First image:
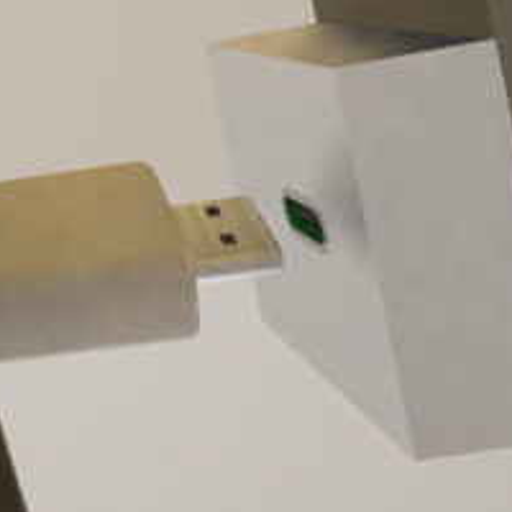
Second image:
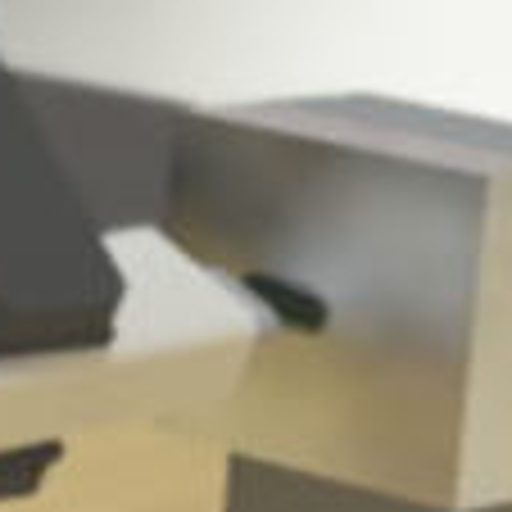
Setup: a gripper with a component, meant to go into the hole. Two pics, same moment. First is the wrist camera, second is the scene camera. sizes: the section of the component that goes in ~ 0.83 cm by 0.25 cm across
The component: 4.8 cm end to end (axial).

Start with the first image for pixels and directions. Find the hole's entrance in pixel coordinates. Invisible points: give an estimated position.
(304,219)
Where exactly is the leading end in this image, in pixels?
(265,232)
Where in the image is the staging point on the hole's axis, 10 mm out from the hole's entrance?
(175,241)
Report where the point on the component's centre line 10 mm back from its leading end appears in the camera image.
(134,250)
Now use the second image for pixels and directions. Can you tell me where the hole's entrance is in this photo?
(283,303)
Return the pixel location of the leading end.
(243,303)
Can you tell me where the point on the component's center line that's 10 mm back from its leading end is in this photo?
(163,319)
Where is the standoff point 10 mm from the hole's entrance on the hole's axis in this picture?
(203,315)
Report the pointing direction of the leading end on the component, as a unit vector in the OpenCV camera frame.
[0.61, -0.25, 0.75]
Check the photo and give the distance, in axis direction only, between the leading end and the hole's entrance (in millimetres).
3.5 mm
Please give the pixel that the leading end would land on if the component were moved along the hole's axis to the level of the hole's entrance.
(271,299)
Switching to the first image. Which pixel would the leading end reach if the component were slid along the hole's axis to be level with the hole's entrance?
(310,224)
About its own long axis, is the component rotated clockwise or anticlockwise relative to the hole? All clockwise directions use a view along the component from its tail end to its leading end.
clockwise
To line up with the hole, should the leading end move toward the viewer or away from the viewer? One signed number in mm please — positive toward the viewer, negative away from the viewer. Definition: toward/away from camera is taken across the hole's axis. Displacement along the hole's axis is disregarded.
-1.3
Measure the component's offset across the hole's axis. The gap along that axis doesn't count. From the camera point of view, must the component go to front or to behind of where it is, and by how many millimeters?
To behind, 1.3 mm
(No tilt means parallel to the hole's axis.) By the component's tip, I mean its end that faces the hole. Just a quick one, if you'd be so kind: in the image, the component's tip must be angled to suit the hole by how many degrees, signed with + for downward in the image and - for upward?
-2°
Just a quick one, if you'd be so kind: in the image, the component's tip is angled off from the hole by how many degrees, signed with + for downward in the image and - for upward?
+2°
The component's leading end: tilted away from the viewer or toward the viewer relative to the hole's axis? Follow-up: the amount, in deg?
0°
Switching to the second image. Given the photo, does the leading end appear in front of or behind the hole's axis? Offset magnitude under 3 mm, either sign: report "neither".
neither
